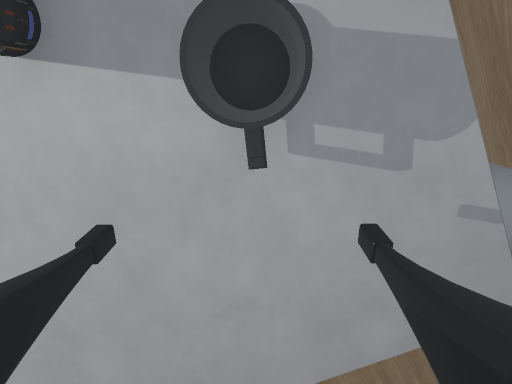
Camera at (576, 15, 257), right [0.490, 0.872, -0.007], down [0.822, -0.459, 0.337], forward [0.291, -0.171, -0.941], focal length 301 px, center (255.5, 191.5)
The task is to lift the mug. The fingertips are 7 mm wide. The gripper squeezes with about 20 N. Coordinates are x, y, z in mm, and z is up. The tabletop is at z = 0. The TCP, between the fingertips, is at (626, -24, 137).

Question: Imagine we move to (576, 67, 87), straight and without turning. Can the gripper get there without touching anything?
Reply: Yes.

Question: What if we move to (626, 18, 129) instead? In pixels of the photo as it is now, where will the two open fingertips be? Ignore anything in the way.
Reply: (197, 185) and (440, 183)

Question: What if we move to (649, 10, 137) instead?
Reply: (207, 241) and (449, 240)

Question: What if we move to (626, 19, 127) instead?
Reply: (201, 181) and (440, 180)

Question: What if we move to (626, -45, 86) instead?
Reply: (124, 210) and (300, 209)

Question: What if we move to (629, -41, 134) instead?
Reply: (93, 251) and (323, 250)

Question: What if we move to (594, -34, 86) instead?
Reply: (107, 157) and (292, 156)

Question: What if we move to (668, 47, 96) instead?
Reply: (291, 203) and (481, 203)

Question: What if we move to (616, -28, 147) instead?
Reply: (81, 229) and (347, 228)
